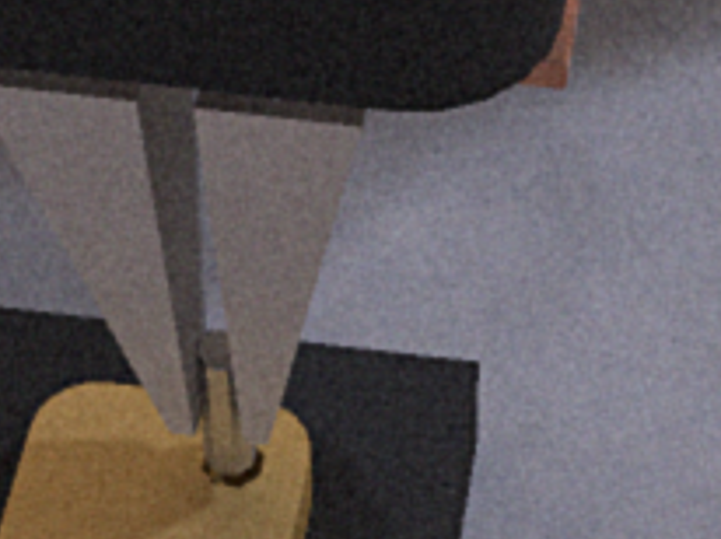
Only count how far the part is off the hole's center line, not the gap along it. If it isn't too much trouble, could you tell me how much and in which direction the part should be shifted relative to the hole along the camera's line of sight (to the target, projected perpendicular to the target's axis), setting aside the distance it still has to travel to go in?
1.3 mm toward the camera
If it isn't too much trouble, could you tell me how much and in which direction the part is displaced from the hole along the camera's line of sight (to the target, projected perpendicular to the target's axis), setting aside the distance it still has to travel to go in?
1.3 mm away from the camera
